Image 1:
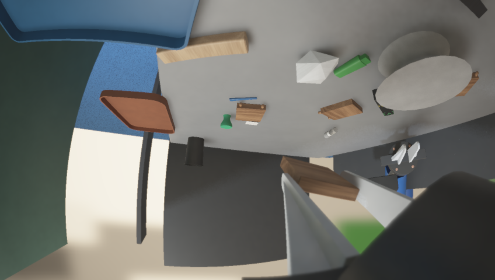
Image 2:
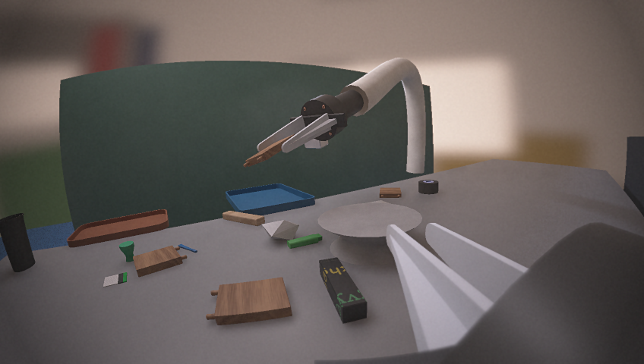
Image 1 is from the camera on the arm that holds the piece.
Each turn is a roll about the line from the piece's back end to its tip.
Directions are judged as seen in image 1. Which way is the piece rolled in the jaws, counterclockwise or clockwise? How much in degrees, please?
15° clockwise
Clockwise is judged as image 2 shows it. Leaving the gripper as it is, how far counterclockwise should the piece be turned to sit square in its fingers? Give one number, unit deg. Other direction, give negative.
-15
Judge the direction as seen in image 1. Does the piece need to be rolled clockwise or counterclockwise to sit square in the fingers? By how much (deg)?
15° counterclockwise
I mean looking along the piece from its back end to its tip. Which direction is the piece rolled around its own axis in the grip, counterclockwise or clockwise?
Clockwise
